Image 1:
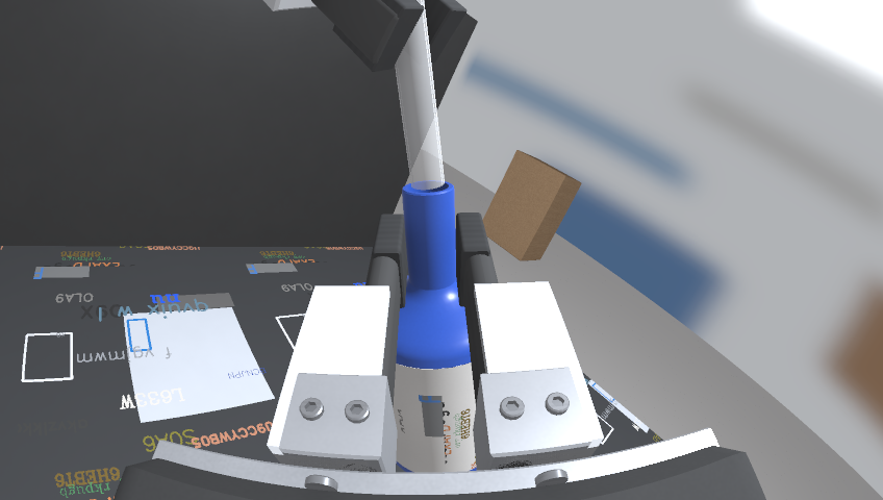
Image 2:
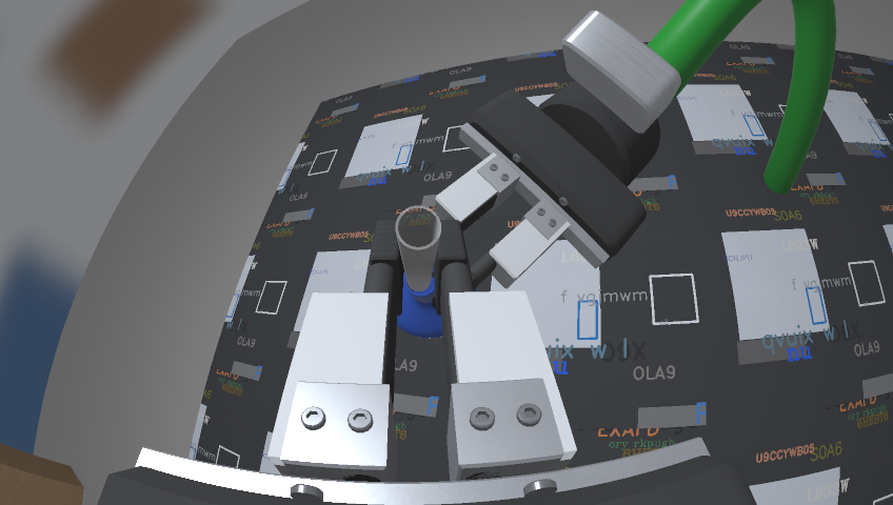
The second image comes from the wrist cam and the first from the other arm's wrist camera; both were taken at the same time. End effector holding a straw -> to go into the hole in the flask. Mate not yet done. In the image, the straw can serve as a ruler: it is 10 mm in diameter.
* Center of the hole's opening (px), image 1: (427, 186)
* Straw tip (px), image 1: (428, 183)
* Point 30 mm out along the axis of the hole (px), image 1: (422, 85)
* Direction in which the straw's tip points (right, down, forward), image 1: [0.11, 0.87, 0.47]
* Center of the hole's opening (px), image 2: (420, 278)
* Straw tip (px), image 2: (418, 279)
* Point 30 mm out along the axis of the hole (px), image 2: (412, 266)
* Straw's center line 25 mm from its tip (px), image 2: (418, 270)
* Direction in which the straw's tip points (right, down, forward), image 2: [-0.06, 0.22, 0.97]
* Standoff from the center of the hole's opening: 1 mm
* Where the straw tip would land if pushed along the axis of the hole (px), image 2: (418, 280)
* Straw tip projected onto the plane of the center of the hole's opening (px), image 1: (428, 185)
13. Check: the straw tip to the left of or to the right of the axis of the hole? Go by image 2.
Left
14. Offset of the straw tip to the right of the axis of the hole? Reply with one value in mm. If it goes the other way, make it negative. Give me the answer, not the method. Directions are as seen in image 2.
-1
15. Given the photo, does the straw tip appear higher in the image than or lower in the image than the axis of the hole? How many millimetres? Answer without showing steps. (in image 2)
1 mm lower
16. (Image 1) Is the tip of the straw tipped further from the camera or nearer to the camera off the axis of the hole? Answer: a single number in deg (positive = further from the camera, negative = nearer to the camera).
4
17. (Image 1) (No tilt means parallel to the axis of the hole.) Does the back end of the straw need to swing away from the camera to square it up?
Yes
